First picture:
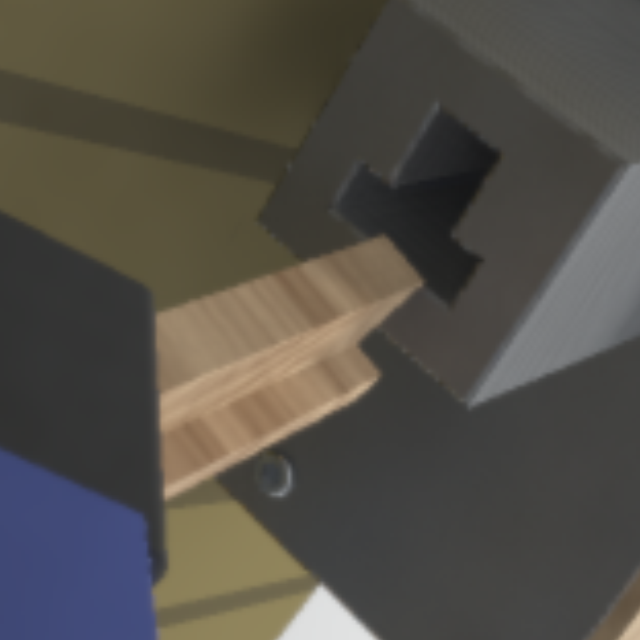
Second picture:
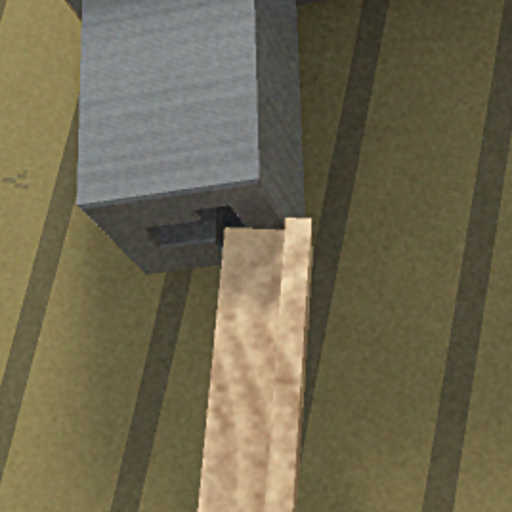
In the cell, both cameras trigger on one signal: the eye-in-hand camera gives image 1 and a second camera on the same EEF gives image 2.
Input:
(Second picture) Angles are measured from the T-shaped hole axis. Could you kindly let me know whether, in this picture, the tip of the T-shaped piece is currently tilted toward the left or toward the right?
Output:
The tip is tilted toward the right.
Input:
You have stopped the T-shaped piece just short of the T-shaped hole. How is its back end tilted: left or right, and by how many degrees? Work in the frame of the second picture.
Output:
Left, 6°
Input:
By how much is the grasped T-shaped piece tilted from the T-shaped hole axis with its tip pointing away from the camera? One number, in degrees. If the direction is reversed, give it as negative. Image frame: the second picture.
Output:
5
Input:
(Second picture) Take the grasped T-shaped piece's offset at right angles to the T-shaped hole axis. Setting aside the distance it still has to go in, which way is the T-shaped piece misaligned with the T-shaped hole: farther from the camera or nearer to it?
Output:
Nearer
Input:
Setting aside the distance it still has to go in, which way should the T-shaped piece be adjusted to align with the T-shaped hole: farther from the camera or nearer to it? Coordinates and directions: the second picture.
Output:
Farther
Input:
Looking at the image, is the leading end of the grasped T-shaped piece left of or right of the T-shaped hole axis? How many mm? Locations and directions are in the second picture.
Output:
7.9 mm right
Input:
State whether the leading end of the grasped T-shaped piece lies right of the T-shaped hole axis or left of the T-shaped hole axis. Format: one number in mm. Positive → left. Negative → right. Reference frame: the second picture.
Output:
-7.9
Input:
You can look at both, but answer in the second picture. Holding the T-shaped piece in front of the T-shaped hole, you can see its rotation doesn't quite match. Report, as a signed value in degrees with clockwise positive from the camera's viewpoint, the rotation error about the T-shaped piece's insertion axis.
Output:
+13 degrees
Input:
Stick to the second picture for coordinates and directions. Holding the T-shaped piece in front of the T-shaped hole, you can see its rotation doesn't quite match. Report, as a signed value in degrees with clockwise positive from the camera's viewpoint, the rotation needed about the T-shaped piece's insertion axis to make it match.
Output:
-13 degrees
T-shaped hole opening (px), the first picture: [427, 195]
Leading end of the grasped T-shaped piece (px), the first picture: [356, 302]
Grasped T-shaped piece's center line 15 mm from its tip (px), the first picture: [261, 341]
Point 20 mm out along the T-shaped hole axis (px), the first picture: [266, 229]
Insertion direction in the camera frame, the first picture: [0.59, -0.03, 0.81]
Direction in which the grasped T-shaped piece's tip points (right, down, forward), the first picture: [0.48, -0.03, 0.88]
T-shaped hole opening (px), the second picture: [197, 232]
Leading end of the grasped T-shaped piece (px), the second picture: [269, 238]
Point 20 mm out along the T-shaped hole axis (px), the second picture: [198, 405]
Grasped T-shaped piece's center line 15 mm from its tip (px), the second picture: [259, 364]
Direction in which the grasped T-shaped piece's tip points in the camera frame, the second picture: [0.05, -0.90, 0.44]
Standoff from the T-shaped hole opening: 2.1 mm
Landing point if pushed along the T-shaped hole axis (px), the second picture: [268, 220]
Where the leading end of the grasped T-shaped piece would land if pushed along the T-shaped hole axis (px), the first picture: [372, 297]
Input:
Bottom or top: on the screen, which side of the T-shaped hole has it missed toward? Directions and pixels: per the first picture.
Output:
bottom
